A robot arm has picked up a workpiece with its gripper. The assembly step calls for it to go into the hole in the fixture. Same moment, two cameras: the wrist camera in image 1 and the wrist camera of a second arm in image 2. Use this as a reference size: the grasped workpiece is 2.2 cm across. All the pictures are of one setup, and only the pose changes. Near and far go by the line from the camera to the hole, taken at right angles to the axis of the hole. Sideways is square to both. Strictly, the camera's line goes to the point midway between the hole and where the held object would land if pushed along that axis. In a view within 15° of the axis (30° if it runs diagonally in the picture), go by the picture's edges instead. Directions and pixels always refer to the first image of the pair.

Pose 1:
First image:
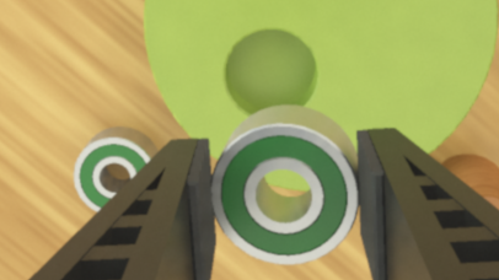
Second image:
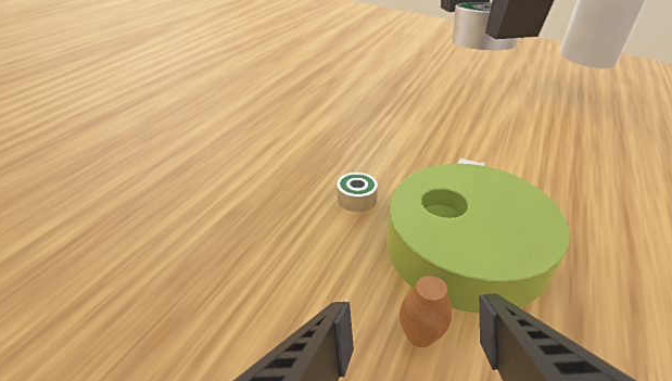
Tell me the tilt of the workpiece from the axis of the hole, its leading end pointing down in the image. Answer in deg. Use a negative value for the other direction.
-1
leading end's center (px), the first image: (290, 171)

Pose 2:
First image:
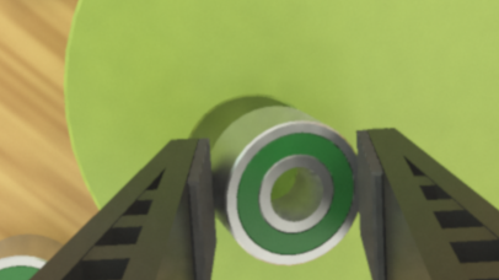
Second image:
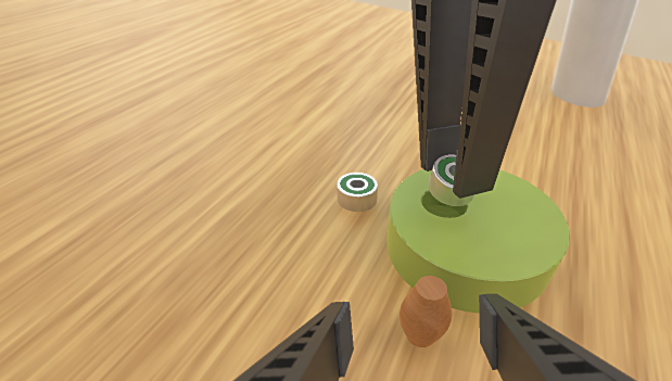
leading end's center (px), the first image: (272, 174)

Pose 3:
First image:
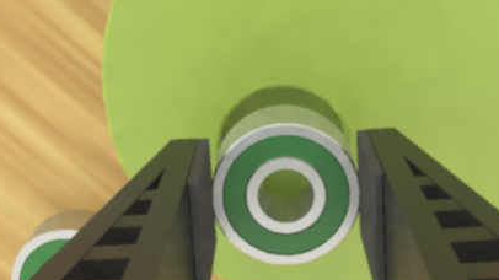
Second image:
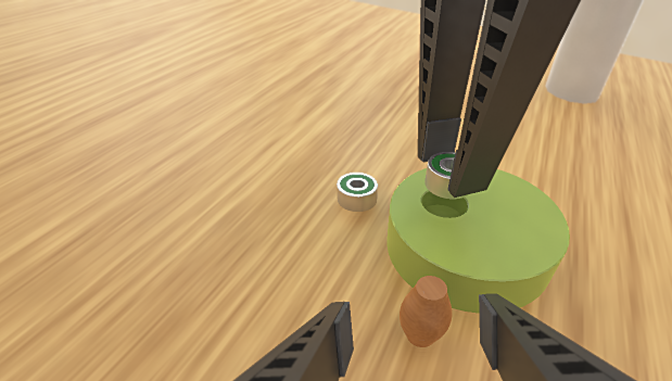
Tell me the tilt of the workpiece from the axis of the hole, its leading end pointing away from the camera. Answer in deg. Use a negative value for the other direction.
0
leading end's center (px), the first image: (284, 172)

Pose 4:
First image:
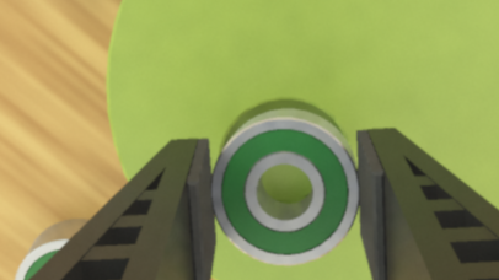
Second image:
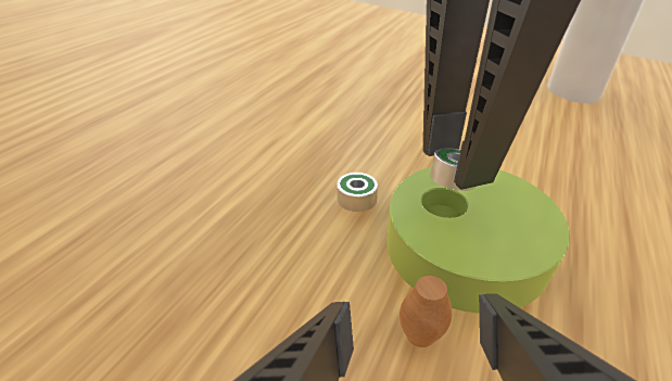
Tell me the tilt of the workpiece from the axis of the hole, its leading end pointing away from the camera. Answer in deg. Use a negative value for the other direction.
9
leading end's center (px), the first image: (288, 177)

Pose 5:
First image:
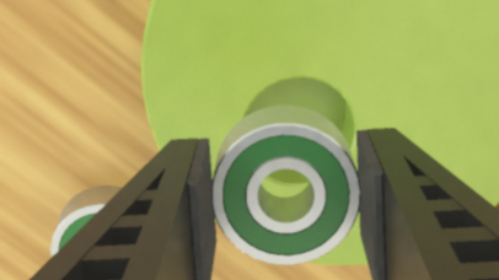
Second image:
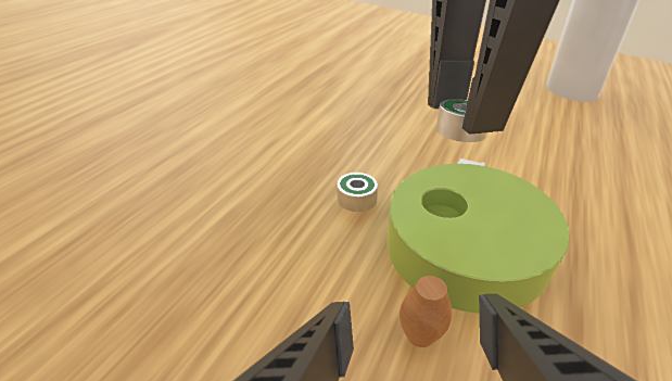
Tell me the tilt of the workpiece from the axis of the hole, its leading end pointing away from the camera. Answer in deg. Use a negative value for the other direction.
5
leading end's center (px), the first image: (284, 172)

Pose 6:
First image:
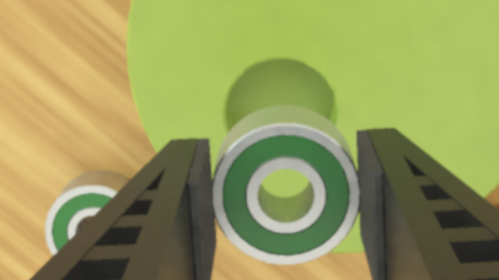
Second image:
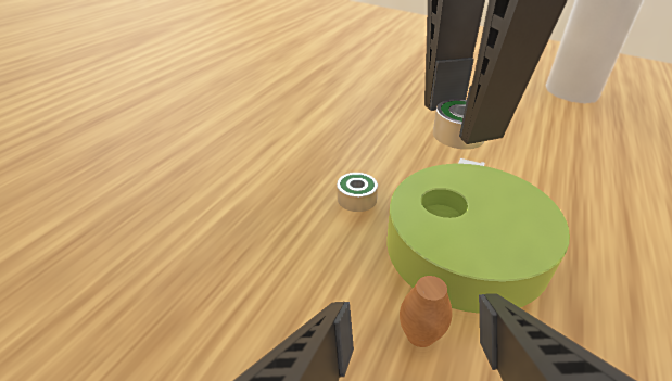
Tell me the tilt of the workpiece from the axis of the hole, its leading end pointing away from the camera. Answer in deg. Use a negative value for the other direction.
0
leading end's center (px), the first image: (284, 172)
